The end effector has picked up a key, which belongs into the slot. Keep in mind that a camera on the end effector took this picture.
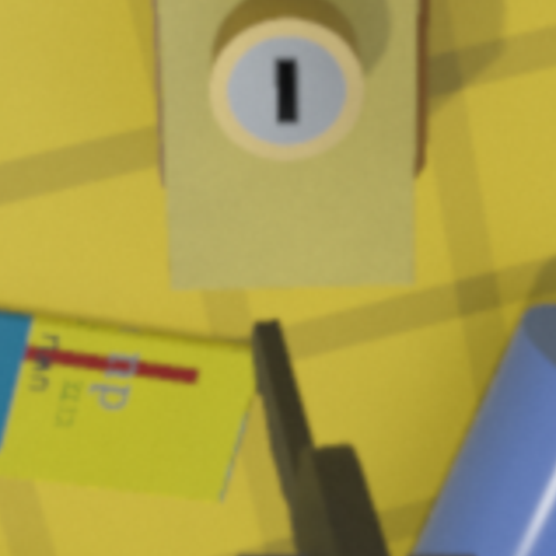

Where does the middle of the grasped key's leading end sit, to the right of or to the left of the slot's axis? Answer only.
left

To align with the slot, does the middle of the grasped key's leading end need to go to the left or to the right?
right

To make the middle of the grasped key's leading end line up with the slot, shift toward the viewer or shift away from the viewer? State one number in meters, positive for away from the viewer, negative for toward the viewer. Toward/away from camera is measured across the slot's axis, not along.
0.000

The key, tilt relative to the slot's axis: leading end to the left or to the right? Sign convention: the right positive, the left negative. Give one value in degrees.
-7
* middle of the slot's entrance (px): (286, 91)
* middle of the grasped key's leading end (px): (263, 342)
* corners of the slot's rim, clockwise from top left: (274, 57), (298, 57), (298, 123), (275, 124)
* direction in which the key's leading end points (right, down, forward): [-0.18, -0.33, 0.93]
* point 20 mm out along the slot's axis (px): (289, 165)
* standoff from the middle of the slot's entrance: 0.056 m
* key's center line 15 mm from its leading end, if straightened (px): (264, 439)
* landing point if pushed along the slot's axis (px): (261, 89)
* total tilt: 7°
